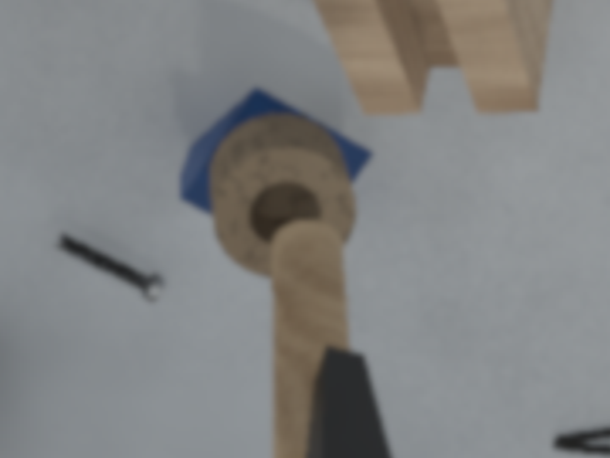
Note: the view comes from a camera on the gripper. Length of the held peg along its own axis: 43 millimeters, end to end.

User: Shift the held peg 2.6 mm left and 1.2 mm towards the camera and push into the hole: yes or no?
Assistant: No. Tilt the held peg's rear end 7° right and 16° towards the camera, pivoting on its leading end. Then make that move, and slide it straight in.

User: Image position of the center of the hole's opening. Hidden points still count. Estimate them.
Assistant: x=285, y=214

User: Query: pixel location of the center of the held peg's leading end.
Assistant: x=307, y=245

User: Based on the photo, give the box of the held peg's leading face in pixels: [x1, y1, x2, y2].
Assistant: [271, 220, 342, 270]

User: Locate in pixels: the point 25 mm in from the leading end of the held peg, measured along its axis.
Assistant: x=311, y=367

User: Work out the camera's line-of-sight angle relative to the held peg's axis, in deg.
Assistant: 47°

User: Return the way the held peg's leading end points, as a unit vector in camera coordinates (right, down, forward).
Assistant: [-0.04, -0.57, 0.82]

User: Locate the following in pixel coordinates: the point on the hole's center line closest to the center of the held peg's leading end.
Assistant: x=290, y=242

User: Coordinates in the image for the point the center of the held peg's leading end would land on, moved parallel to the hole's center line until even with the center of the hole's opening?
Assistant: x=301, y=217

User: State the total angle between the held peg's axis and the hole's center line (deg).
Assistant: 18°
